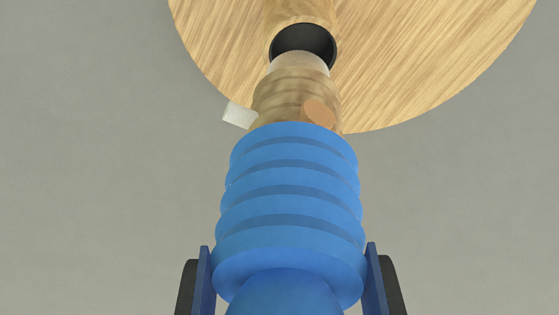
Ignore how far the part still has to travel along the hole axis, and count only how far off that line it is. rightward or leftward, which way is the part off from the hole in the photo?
leftward
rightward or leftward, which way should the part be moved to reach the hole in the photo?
rightward
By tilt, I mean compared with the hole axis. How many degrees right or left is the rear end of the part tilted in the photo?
4° left.
